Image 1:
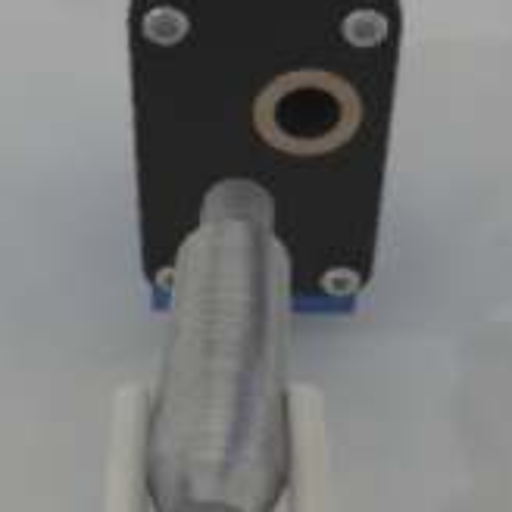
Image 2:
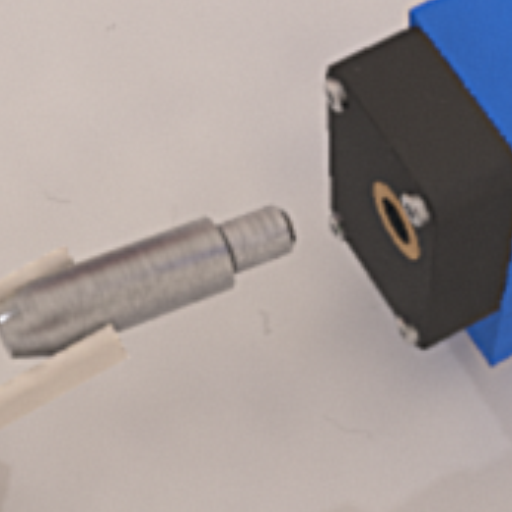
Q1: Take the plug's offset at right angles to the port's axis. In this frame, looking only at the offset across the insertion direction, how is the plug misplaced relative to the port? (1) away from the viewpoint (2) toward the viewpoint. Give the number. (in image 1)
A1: 1
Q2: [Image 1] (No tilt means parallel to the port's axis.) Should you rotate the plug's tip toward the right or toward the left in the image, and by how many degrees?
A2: Toward the left, 2°
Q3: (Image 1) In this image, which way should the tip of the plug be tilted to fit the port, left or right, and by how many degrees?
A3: Left, 2 degrees
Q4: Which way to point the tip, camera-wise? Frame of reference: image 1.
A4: Toward the camera.
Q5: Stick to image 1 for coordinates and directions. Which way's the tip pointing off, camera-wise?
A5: Away from the camera.
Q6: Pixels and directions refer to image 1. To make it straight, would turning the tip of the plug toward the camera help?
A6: Yes
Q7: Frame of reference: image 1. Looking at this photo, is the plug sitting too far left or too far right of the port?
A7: It's sitting too far left.
